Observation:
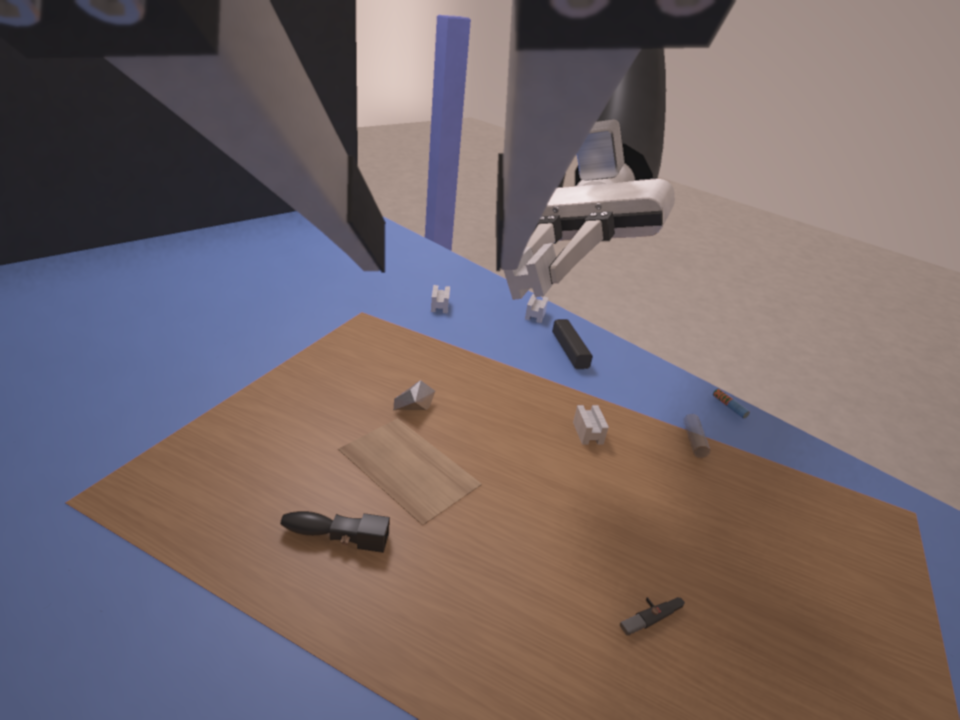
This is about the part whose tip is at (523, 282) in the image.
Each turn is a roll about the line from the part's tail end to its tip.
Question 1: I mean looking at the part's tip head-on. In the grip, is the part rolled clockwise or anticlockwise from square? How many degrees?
anticlockwise, 7 deg

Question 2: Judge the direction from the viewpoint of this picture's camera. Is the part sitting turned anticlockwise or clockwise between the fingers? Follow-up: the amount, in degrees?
anticlockwise, 7 deg

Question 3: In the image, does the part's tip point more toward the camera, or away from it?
toward

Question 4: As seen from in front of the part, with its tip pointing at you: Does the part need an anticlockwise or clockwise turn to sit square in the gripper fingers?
clockwise
